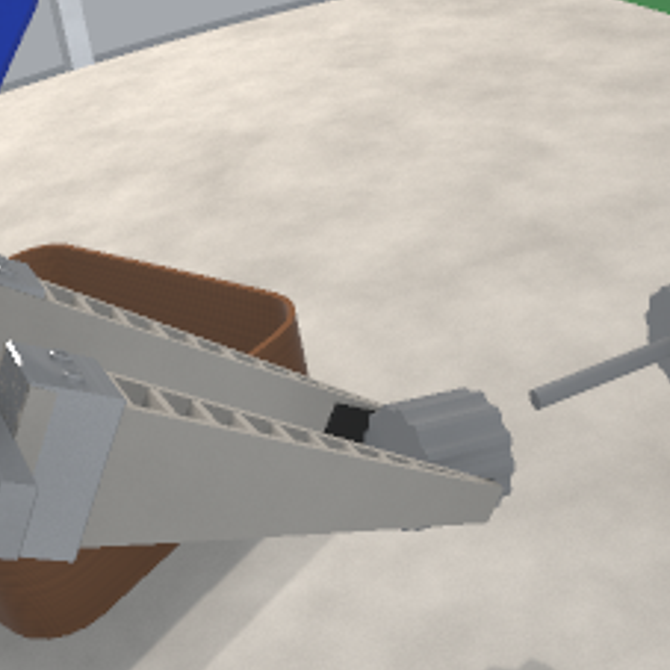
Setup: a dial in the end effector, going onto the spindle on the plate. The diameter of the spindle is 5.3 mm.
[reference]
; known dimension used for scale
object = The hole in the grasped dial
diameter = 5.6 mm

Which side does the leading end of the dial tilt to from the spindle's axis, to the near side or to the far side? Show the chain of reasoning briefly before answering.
If it were straight, the dial would be seen about 70° from end-on
It's seen about 57° from end-on
Its tail end leans 70 - 57 = 13° to the near side, so its leading end points to the far side
So: far side
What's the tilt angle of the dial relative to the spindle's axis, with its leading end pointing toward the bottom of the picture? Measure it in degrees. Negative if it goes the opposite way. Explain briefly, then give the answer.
Leading end at (477, 448)
10 mm back along its center line: (444, 456)
If it were straight, that would be at (441, 462)
The difference has a component of 4.7 px toward the top of the picture
At about 4.06 px/mm, that's 4.7 / 4.06 = 1.2 mm
Its tail end leans asin(1.2 / 10) = 7° that way, so its leading end points toward the bottom of the picture
So: 7
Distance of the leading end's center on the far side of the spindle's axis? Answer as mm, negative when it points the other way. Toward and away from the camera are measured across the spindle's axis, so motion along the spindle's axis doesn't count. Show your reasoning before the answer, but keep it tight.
Leading end at (477, 448), spindle at (534, 400)
Gap along the axis ≈ 15.5 mm
Pushed straight on, it lands at (529, 426)
Its miss has a component of 14.4 px to the far side
Scale that way ≈ 1.56 px/mm
Offset = 14.4 / 1.56 = 9.2 mm
So: 9.2
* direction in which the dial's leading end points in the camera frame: [0.78, -0.21, 0.59]
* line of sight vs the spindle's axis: 66°
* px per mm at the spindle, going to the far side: 1.6
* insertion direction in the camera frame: [0.86, -0.36, 0.37]
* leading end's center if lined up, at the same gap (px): (480, 421)
